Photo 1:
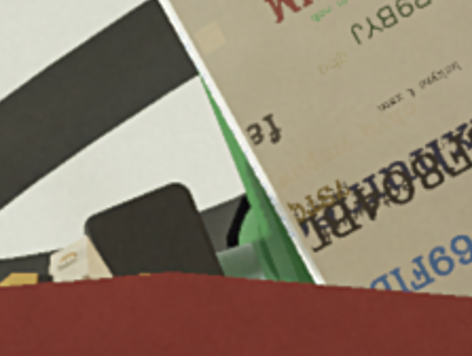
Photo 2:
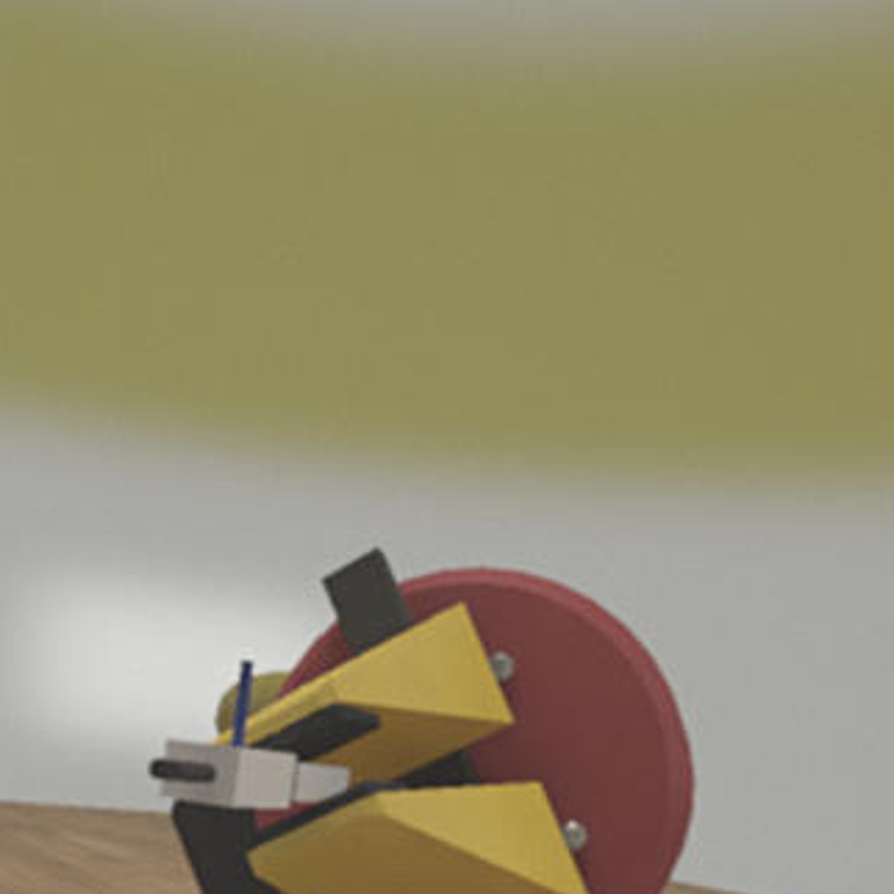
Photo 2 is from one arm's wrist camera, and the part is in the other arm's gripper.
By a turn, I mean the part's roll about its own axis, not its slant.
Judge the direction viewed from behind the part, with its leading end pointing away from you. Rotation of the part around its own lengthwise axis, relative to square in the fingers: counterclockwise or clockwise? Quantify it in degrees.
Counterclockwise, 31°
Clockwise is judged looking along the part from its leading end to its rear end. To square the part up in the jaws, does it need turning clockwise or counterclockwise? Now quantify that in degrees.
Counterclockwise, 31°
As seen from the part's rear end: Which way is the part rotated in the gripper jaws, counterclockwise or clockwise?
Counterclockwise
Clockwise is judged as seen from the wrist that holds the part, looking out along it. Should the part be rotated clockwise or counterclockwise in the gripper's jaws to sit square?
Clockwise
